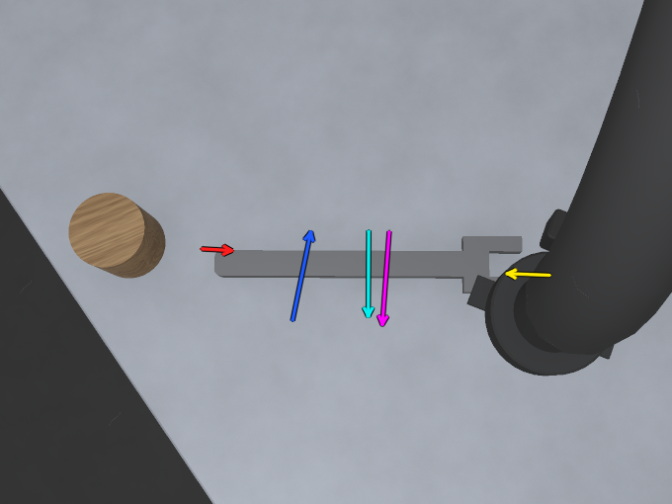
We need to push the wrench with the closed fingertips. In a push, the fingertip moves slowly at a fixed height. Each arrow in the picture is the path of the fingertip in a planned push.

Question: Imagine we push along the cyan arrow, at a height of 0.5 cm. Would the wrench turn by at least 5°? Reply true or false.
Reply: true
